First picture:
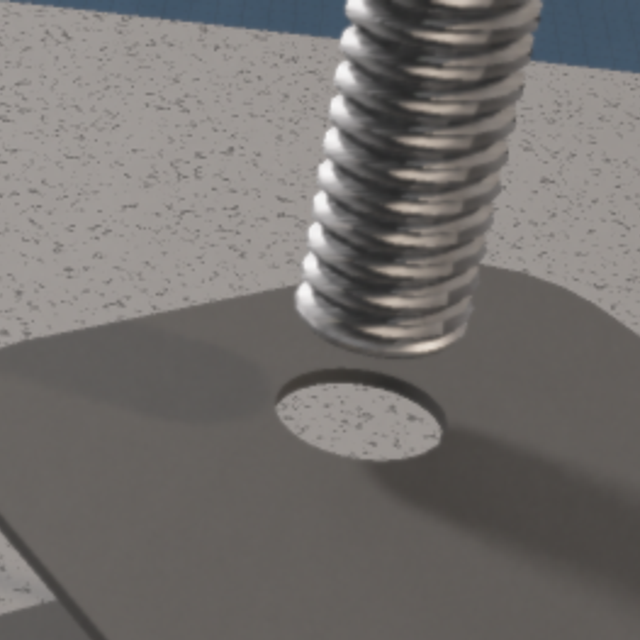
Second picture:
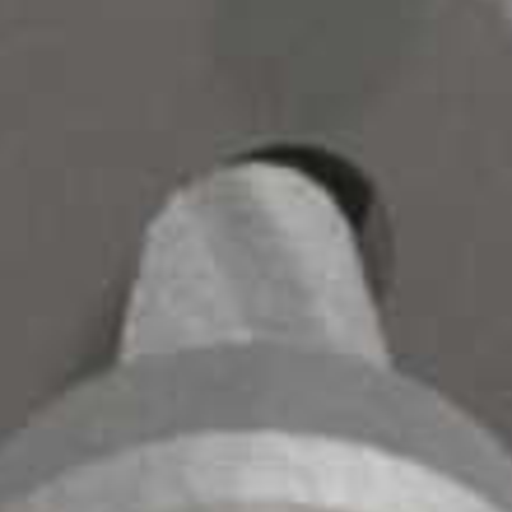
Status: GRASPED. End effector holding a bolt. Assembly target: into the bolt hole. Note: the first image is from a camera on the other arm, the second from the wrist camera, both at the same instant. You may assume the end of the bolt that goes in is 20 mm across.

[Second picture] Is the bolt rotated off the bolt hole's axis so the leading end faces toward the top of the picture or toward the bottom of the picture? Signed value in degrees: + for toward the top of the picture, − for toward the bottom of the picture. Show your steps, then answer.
Leading end at [251, 268]
50 mm back along its center line: [251, 386]
If it were straight, that would be at [251, 386]
The difference has a component of 0.0 px toward the top of the picture
At about 13.77 px/mm, that's 0.0 / 13.77 = 0.0 mm
Its tail end leans asin(0.0 / 50) = 0° that way
Answer: 0
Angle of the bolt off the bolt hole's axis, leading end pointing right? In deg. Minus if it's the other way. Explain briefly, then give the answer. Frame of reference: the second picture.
Leading end at [251, 268]
50 mm back along its center line: [251, 386]
If it were straight, that would be at [251, 386]
The difference has a component of 0.0 px right
At about 14.1 px/mm, that's 0.0 / 14.1 = 0.0 mm
Its tail end leans asin(0.0 / 50) = 0° that way
Answer: 0
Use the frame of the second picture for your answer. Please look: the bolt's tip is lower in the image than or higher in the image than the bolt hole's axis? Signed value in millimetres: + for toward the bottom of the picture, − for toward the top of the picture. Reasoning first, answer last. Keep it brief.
Leading end at [251, 268], bolt hole at [290, 246]
Gap along the axis ≈ 14.7 mm
Pushed straight in, it lands at [251, 243]
Its miss has a component of 3.7 px toward the top of the picture
Scale that way ≈ 9.99 px/mm
Offset = 3.7 / 9.99 = 0.4 mm
Answer: -0.4
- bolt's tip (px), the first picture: [379, 318]
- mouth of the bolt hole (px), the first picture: [361, 412]
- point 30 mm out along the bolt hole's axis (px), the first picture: [409, 176]
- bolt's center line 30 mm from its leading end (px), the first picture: [432, 59]
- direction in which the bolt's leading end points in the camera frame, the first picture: [-0.05, 0.76, 0.65]
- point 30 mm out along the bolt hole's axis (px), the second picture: [296, 302]
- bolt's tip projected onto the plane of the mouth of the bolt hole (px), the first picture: [356, 429]
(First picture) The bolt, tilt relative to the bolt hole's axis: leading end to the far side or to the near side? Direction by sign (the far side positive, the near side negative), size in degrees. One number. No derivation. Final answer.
0
